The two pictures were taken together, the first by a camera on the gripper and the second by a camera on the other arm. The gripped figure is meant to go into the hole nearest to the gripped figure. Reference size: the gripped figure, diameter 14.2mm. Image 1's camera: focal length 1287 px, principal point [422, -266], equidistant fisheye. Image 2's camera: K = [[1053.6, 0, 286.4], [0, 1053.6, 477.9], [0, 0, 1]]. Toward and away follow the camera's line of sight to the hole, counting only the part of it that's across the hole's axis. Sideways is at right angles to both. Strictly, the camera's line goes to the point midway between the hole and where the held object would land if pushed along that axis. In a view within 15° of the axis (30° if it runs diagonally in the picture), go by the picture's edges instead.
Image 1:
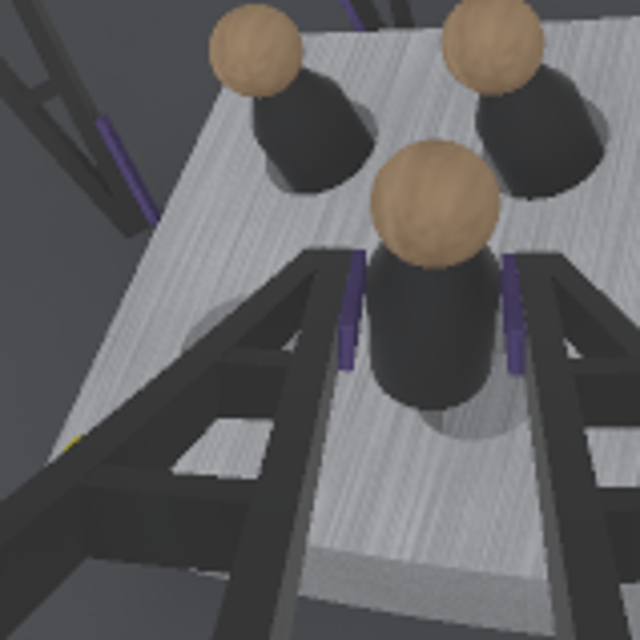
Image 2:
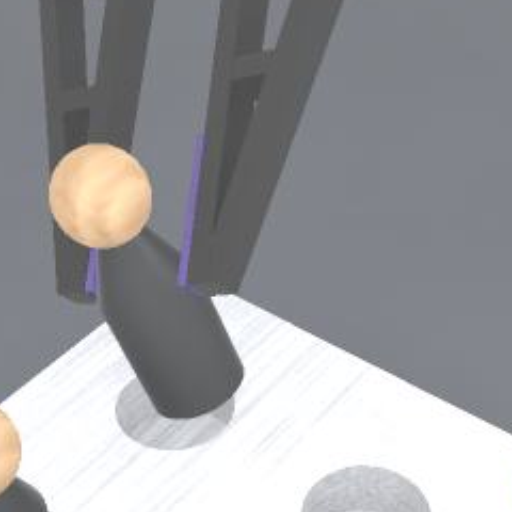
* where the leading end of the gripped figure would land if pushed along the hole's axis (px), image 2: [202, 413]
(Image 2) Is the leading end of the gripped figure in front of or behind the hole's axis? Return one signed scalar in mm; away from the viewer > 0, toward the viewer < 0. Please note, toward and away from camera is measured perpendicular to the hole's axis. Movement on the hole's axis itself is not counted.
-2.3
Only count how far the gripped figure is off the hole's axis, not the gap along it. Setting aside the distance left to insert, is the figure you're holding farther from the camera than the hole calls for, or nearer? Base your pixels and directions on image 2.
Nearer
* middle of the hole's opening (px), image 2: [175, 405]
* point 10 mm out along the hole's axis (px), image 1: [453, 334]
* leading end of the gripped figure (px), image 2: [200, 388]
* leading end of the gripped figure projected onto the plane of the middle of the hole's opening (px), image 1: [446, 380]
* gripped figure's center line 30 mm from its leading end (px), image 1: [435, 213]
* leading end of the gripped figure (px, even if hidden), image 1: [431, 360]
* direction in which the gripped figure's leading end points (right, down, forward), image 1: [-0.01, 0.84, 0.54]
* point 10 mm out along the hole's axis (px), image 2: [169, 356]
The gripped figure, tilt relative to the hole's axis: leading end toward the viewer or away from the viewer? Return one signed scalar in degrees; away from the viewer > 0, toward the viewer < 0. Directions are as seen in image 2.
-11.6
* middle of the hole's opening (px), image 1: [482, 374]
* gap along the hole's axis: 5.3 mm
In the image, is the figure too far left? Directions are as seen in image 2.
No
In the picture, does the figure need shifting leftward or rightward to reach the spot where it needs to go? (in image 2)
It needs shifting leftward.
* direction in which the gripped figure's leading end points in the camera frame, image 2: [0.34, 0.71, 0.62]
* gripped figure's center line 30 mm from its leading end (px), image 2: [107, 208]
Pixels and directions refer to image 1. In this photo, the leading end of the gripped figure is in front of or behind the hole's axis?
behind
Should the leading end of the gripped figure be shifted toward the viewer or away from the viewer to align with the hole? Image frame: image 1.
toward
